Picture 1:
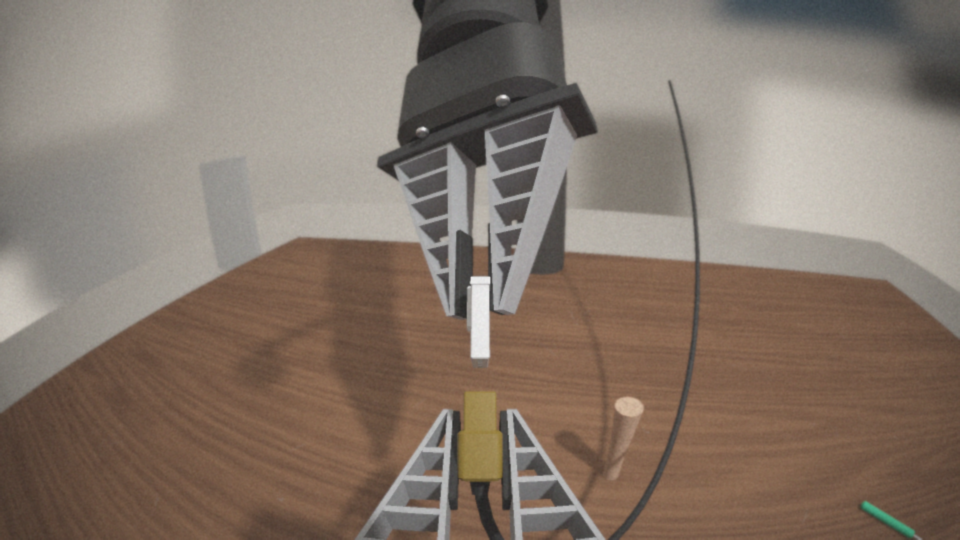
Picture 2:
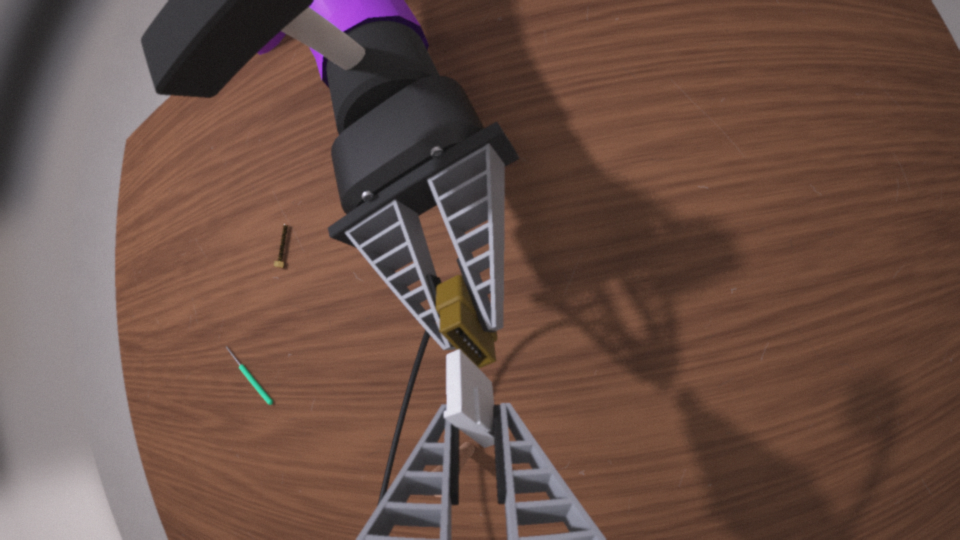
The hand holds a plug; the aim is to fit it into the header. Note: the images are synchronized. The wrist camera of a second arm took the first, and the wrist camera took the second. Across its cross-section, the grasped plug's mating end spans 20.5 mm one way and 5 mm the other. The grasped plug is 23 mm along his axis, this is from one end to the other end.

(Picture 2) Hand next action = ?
It's lined up and straight, so push it straight in.

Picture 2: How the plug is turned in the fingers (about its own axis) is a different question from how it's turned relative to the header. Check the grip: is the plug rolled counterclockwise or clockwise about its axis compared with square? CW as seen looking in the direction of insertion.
counterclockwise
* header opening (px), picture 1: (479, 394)
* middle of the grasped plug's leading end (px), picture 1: (480, 363)
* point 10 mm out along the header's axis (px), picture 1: (479, 361)
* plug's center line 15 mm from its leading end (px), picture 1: (480, 315)
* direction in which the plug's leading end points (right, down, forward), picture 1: [0.00, 0.93, -0.38]
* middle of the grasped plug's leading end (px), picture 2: (470, 368)
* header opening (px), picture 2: (469, 347)
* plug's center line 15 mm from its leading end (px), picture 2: (472, 407)
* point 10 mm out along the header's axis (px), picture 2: (470, 370)
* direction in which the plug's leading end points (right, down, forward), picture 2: [-0.06, -0.59, 0.81]
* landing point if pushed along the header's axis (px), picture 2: (469, 347)
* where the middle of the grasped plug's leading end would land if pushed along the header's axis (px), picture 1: (480, 394)

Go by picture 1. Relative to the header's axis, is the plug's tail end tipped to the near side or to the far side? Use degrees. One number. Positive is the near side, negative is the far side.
0
